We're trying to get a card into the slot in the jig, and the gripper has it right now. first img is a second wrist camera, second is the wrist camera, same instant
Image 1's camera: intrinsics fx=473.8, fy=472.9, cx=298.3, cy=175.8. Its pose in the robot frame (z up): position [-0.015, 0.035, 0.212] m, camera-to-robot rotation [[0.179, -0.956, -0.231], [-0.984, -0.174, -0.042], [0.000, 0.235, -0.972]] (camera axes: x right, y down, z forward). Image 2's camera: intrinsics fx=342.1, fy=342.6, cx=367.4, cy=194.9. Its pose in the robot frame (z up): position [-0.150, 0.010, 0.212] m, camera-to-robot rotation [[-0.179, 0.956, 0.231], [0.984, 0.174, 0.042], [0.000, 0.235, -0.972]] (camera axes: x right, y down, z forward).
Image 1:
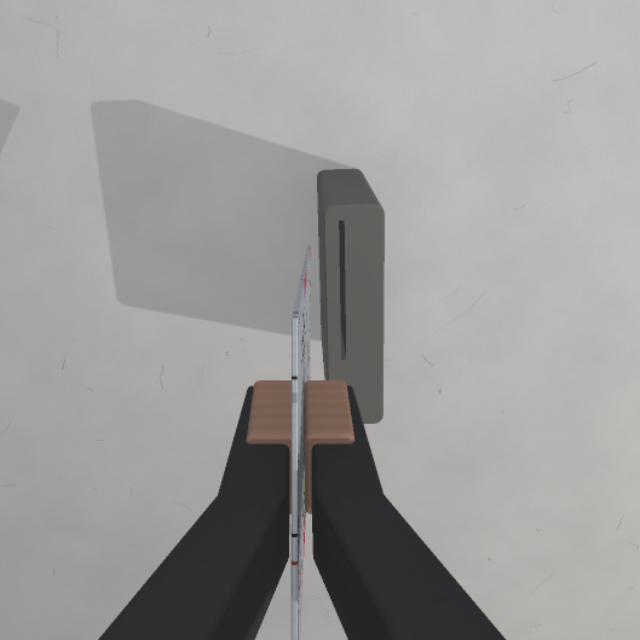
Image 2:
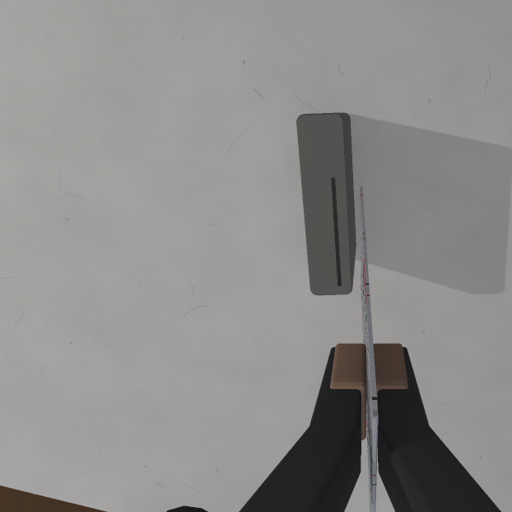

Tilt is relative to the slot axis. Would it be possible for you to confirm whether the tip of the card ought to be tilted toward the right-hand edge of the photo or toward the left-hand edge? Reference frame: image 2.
It ought to be tilted toward the right-hand edge.
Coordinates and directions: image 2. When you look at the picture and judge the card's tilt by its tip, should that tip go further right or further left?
The tip should go further right.
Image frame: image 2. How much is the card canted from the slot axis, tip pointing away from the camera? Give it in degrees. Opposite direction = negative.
-14
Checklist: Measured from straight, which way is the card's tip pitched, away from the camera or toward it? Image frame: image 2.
The tip is pitched 14° toward the camera.
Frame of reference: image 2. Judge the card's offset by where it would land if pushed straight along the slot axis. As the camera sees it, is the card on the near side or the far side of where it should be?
the near side
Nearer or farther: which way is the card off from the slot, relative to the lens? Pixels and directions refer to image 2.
Nearer
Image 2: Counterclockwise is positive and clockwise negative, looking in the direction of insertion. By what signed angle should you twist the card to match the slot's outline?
+2°
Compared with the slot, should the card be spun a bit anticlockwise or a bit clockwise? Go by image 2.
anticlockwise
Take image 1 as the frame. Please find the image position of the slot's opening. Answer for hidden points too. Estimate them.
(342, 292)
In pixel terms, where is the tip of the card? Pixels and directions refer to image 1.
(309, 328)
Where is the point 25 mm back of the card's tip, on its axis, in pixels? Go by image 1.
(306, 356)
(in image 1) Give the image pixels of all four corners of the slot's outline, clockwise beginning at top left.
(338, 221), (344, 221), (346, 358), (341, 359)
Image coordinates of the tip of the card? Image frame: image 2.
(361, 242)
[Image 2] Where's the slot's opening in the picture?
(336, 234)
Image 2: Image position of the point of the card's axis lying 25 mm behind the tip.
(363, 283)
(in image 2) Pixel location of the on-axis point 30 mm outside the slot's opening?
(329, 260)
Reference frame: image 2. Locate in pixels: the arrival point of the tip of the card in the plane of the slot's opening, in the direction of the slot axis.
(362, 228)
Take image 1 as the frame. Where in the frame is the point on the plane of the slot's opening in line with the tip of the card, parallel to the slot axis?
(307, 300)
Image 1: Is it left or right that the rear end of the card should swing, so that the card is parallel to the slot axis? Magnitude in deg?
1° right
